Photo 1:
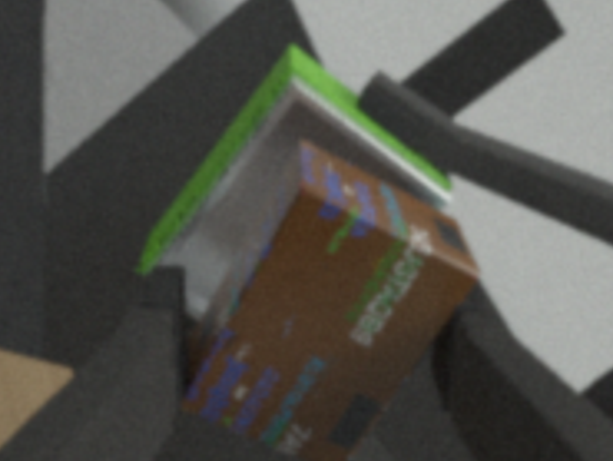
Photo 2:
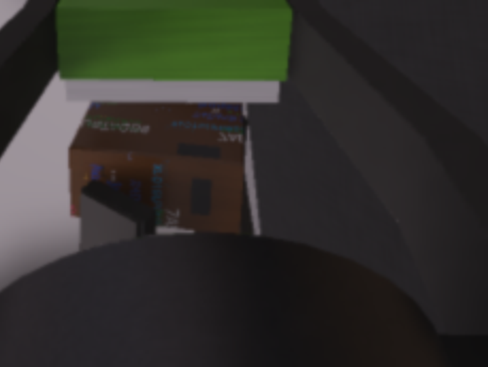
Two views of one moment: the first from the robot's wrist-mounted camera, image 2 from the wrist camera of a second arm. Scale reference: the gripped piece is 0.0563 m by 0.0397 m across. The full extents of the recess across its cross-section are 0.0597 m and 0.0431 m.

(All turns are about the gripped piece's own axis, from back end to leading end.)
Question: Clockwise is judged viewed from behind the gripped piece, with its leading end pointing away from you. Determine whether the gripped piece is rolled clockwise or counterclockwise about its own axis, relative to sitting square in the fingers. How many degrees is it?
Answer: 27° clockwise

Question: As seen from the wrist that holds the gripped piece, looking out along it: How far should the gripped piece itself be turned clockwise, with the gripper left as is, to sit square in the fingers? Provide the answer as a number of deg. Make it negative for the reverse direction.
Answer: -27
